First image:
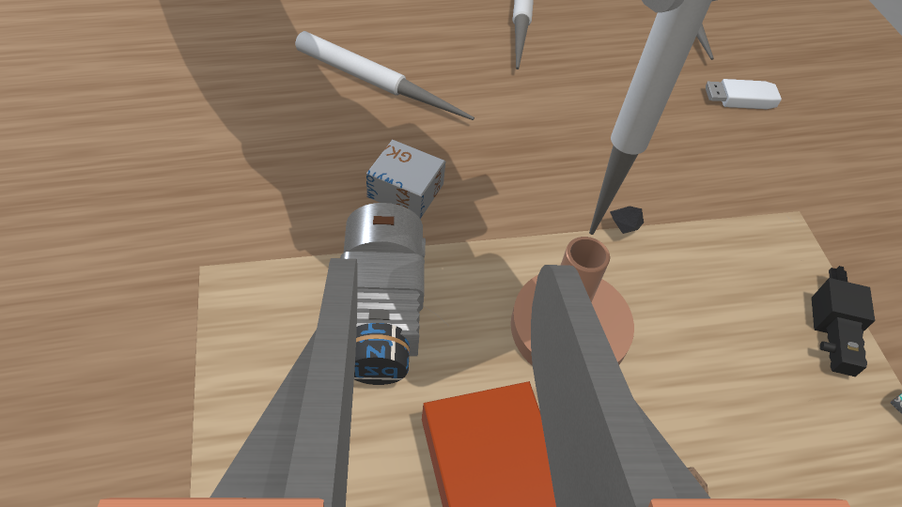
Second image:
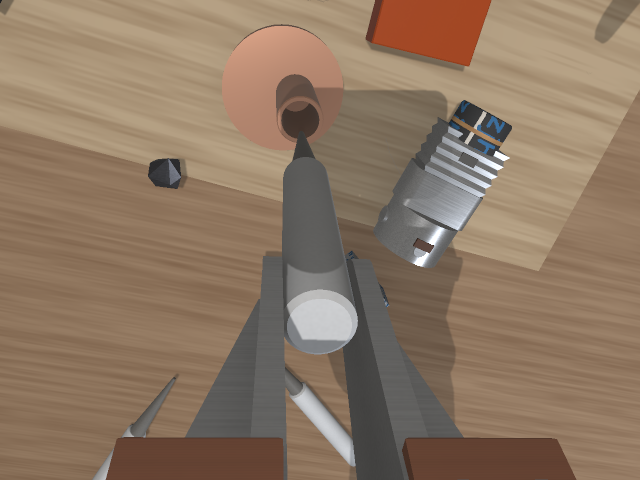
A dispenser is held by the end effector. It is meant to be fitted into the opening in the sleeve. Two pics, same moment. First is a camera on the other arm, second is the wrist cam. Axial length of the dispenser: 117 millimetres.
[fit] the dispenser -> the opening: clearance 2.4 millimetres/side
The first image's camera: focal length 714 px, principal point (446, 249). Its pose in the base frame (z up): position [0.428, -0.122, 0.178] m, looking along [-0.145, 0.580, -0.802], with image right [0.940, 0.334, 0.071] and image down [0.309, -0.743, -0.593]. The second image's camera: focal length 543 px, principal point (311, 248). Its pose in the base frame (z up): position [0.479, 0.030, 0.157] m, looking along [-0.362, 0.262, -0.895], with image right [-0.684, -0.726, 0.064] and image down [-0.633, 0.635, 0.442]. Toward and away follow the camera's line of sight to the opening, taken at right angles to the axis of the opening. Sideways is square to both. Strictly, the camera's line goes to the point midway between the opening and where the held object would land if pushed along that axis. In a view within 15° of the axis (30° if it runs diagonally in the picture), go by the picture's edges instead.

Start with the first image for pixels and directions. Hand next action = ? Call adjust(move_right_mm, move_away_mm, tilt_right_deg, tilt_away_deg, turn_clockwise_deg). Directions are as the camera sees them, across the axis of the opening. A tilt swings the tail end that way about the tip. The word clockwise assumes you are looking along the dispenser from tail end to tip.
adjust(1.6, -1.5, -1, -1, 0)
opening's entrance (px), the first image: (588, 253)
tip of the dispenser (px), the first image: (591, 232)
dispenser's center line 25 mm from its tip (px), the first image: (609, 188)
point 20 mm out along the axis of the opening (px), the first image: (600, 221)
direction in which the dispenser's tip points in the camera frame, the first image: [-0.09, 0.60, 0.79]
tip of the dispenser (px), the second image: (301, 133)
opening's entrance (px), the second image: (300, 120)
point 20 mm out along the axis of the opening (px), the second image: (303, 134)
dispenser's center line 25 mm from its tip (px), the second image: (303, 154)
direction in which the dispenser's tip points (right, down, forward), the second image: [-0.04, -0.44, 0.90]
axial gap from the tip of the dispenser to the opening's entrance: 10.3 mm
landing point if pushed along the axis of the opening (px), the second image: (300, 126)
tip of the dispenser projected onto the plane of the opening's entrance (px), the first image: (585, 249)
